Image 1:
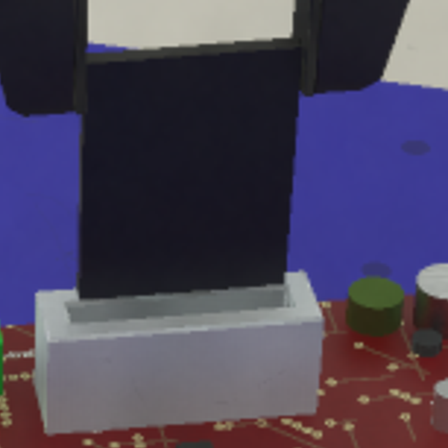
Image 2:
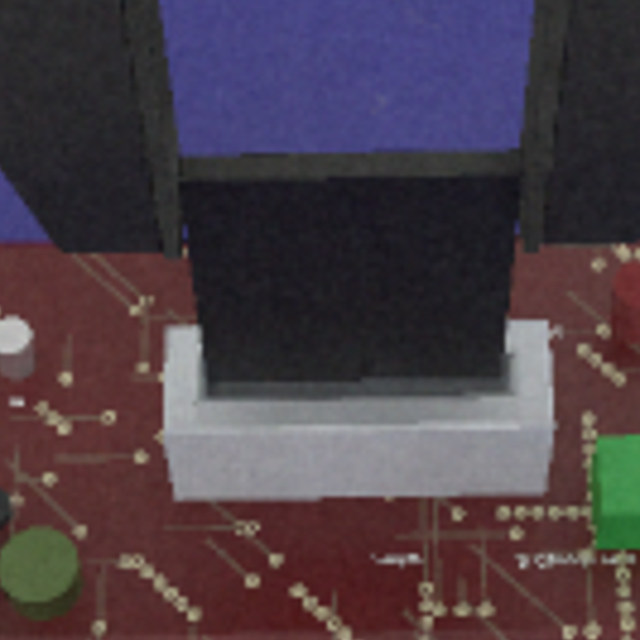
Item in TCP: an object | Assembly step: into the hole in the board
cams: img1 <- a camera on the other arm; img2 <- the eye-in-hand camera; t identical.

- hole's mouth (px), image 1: [178, 304]
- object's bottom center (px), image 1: [180, 288]
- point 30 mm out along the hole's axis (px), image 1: [189, 81]
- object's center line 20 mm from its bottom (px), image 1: [187, 142]
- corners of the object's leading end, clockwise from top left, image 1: [76, 291], [281, 275], [285, 285], [79, 301]
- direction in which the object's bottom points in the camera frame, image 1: [0.06, 0.80, 0.60]
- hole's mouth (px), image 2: [357, 374]
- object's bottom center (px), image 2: [353, 370]
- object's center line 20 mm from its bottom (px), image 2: [351, 249]
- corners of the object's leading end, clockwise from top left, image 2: [207, 361], [500, 356], [501, 379], [206, 384]
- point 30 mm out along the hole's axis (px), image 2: [354, 185]
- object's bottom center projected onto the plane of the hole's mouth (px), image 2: [353, 380]
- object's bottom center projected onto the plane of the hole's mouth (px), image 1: [180, 301]
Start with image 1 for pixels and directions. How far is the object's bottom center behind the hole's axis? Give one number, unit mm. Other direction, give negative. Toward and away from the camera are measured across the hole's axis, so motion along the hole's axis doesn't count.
0.6
